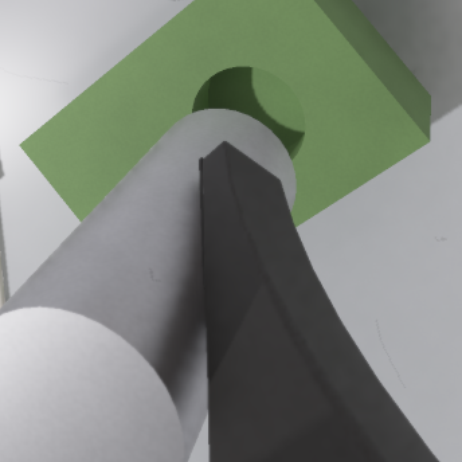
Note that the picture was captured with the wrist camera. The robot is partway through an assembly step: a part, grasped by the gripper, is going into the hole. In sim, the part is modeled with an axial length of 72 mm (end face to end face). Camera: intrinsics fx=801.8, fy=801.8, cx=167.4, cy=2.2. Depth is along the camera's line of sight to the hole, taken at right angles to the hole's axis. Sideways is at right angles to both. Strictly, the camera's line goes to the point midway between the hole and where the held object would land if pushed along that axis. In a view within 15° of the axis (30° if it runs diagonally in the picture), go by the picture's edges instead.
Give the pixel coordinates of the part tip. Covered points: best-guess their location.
(223, 178)
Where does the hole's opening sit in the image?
(247, 121)
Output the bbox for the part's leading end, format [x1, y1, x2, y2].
[155, 108, 296, 245]
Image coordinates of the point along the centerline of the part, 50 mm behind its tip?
(134, 316)
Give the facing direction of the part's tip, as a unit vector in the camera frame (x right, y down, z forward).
[0.32, -0.19, 0.93]
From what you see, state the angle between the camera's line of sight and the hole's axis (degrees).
24°
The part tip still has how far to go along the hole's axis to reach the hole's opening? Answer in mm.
44.9 mm
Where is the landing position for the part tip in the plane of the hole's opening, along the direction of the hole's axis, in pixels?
(266, 104)
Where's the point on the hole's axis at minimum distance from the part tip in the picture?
(200, 198)
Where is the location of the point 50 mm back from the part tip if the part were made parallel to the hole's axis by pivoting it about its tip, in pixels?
(139, 322)
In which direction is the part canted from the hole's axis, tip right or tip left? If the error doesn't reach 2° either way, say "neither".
neither
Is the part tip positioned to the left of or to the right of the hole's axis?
Right
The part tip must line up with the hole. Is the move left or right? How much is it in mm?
Left, 1.9 mm
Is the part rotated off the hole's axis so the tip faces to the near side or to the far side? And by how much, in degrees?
Far side, 1°
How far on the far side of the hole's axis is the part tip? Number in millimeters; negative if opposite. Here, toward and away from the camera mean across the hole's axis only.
-6.8
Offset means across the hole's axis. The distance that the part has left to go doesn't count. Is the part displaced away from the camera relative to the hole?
No
